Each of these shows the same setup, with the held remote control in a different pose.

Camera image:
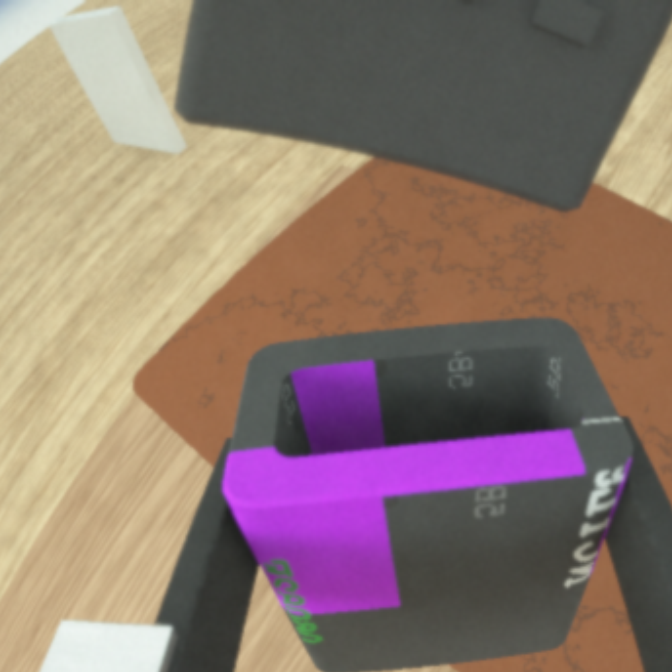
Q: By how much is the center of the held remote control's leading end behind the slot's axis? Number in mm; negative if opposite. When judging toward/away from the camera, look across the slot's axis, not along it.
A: +0.4

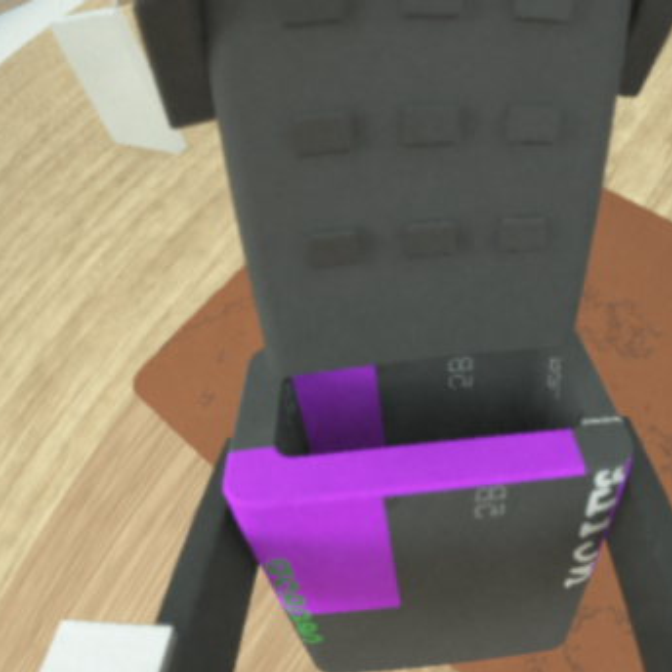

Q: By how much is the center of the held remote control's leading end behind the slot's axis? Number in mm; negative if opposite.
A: +6.5

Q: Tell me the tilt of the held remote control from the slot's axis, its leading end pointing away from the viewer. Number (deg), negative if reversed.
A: +3

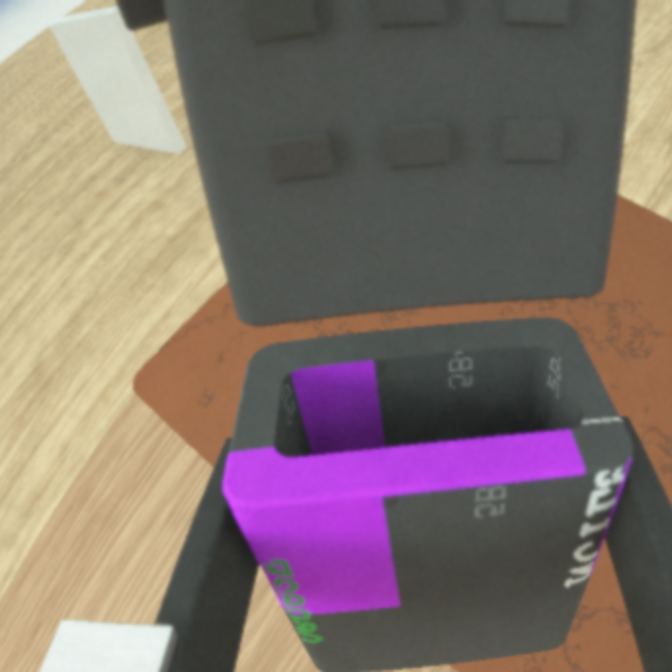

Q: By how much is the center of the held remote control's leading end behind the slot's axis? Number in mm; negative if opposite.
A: 0.0

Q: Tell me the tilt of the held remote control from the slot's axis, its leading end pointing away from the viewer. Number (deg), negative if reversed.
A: 0

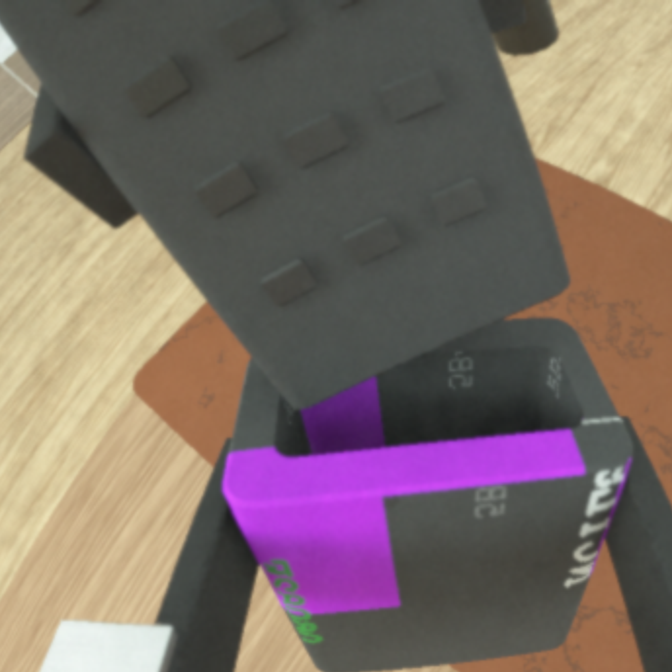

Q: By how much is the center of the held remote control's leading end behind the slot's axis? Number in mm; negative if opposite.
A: +6.9

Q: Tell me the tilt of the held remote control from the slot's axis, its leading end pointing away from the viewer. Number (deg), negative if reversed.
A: +4

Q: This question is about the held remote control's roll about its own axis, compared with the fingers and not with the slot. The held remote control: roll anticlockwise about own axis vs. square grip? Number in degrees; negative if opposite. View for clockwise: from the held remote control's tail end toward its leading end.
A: 0

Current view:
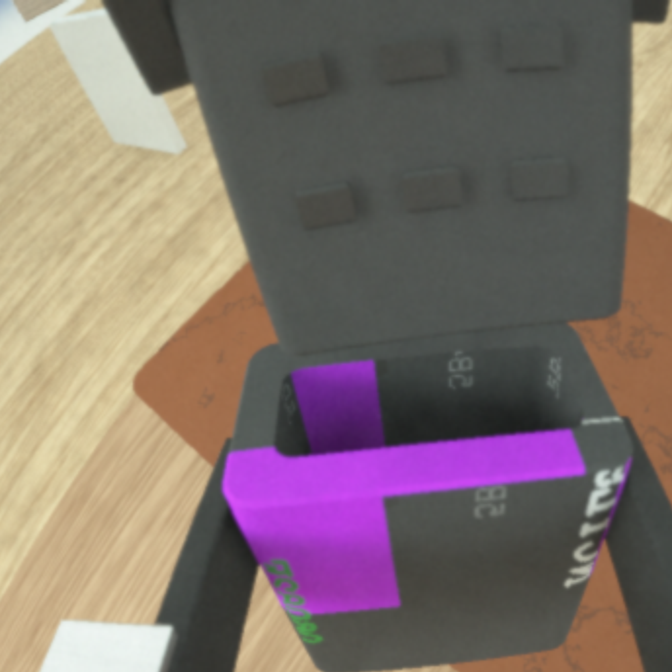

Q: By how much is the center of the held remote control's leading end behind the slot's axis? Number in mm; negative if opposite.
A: +2.0

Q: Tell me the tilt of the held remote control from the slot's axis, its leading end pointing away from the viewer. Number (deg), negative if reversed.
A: 0

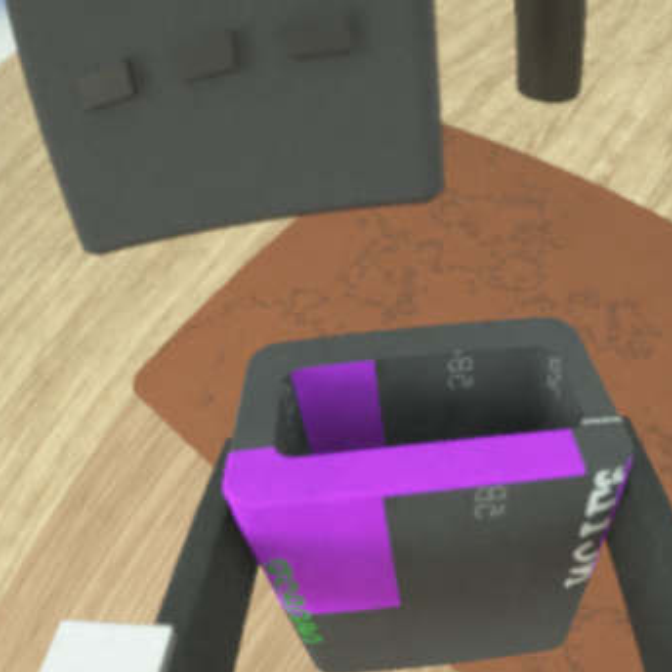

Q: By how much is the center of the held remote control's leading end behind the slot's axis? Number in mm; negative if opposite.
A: +4.6

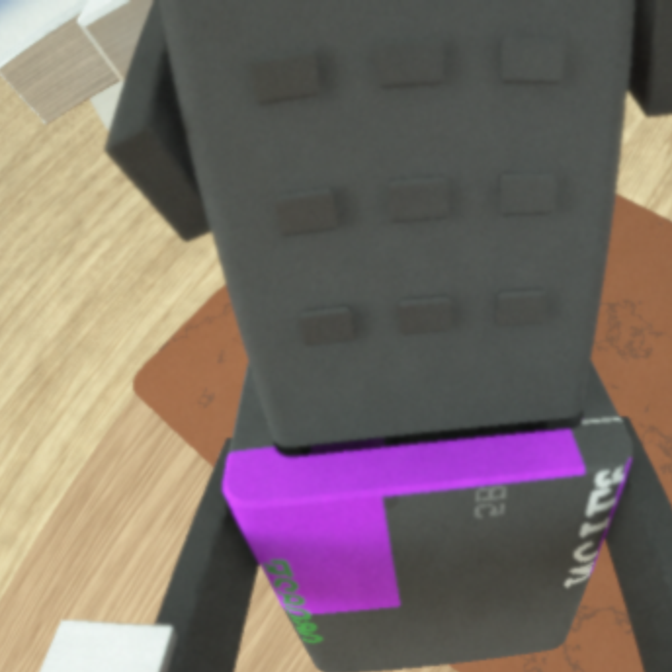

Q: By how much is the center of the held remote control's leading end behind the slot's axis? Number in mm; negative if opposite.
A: -0.1

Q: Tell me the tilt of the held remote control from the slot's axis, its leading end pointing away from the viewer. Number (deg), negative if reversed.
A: 0

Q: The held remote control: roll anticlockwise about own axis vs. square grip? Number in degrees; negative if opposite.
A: 0
